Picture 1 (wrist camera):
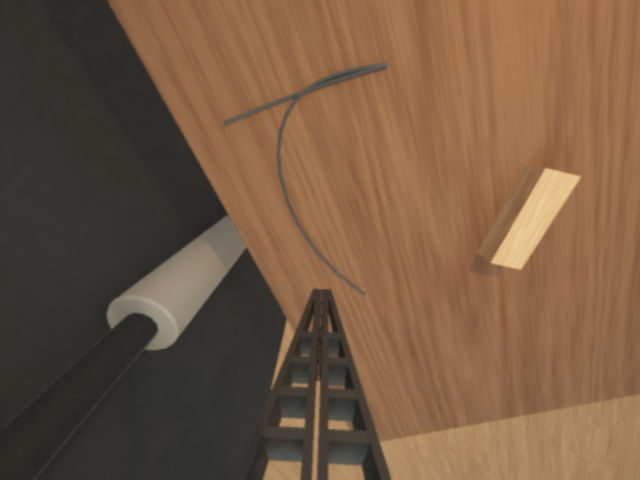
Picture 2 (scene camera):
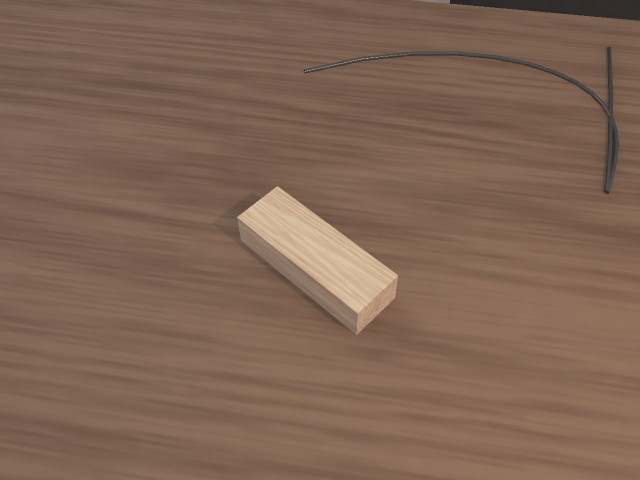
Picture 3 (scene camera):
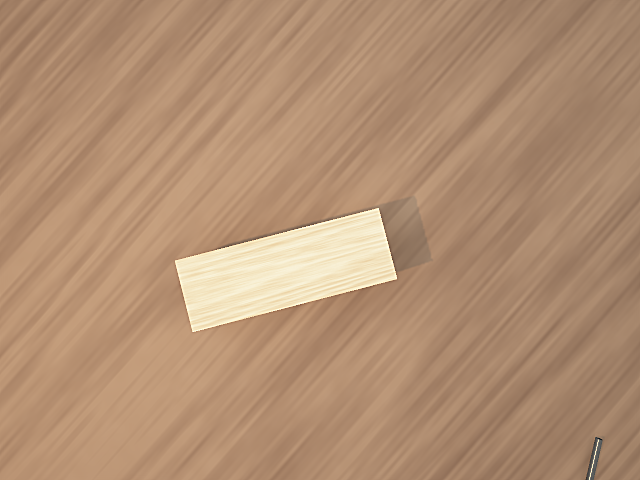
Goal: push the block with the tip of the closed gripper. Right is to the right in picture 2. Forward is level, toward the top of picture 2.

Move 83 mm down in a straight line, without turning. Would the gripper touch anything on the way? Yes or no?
No
